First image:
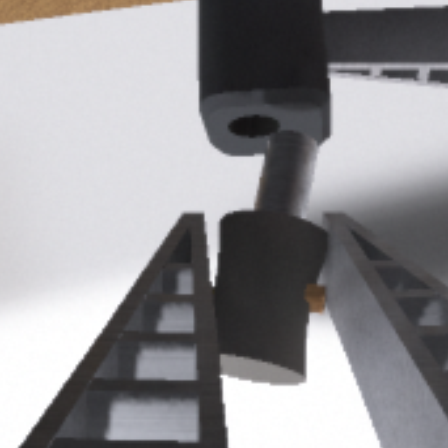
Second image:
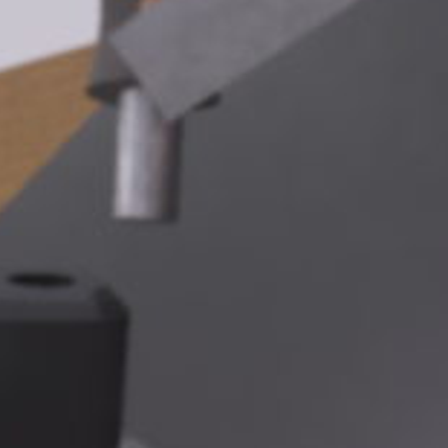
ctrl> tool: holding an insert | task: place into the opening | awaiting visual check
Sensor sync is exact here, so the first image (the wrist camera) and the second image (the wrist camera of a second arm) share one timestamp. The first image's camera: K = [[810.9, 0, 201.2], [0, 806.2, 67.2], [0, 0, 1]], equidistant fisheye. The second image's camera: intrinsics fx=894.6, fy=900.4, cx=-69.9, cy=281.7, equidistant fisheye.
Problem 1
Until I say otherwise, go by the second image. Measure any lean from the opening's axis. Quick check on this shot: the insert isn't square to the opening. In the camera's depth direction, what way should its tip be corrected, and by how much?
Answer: Away from the camera, 13°
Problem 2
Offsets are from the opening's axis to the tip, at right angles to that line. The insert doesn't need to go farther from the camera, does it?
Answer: Yes, it does.
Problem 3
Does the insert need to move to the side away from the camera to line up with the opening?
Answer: Yes
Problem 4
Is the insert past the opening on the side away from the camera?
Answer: No
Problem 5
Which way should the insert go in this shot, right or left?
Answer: It should go left.
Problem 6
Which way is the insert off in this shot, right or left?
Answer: It's off to the right.
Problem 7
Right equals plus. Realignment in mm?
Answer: -13.0 mm
